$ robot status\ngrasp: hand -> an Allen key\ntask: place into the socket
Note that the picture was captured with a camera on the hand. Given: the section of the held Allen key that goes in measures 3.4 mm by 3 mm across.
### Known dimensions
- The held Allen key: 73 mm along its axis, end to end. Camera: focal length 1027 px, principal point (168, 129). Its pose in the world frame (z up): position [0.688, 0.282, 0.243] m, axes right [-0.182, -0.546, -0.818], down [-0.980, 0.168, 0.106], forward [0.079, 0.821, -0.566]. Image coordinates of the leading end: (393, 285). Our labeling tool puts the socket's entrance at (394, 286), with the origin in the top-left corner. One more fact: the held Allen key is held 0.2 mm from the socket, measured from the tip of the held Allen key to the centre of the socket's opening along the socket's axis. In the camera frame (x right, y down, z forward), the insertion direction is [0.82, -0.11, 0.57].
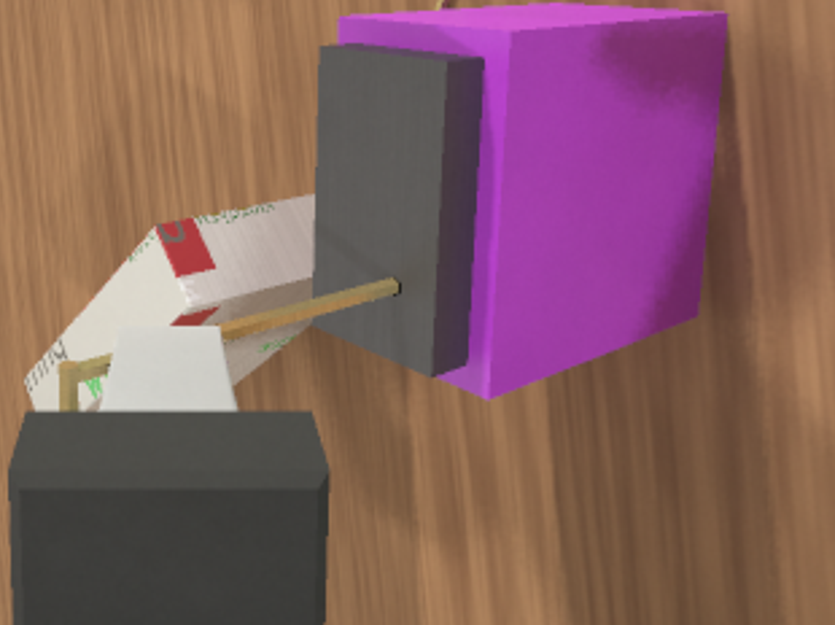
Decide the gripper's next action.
It's lined up and straight, so push it straight in.
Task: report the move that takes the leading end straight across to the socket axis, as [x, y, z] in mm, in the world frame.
[-0.2, 0.0, 0.0]
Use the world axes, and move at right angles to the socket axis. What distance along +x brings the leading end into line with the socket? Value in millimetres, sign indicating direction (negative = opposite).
-0.2
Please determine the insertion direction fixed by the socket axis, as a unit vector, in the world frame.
[0.00, 0.00, -1.00]
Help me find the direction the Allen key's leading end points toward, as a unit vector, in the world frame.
[0.00, 0.00, -1.00]
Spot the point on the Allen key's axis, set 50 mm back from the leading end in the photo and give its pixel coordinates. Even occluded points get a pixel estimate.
(181, 344)
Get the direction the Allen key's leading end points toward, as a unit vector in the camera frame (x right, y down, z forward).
[0.82, -0.11, 0.57]
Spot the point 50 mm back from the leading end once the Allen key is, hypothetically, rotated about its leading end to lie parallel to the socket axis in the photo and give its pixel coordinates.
(182, 344)
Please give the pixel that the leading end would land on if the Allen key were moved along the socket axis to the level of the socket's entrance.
(394, 285)
